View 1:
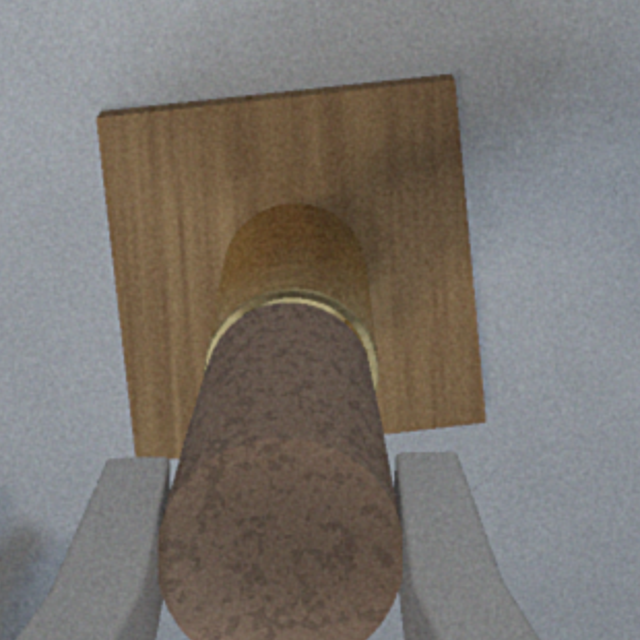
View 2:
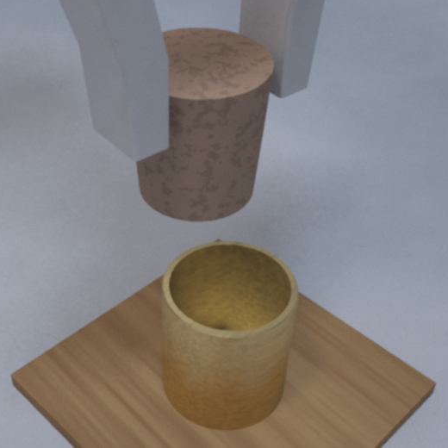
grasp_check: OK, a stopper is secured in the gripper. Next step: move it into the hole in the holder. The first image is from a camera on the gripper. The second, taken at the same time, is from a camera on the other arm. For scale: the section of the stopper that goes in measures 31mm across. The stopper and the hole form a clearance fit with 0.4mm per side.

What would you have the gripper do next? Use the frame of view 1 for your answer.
Move the stopper 15 mm further from the camera. Then guide it straight in.
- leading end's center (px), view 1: [288, 382]
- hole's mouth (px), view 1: [291, 374]
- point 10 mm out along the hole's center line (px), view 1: [290, 409]
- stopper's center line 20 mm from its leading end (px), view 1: [284, 472]
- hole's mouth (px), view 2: [230, 285]
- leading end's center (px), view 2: [196, 184]
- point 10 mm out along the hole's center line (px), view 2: [232, 256]
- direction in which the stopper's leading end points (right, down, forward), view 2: [-0.01, 0.77, 0.64]
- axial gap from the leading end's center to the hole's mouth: 24 mm
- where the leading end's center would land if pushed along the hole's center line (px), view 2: [194, 254]
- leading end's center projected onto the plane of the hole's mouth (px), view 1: [291, 303]
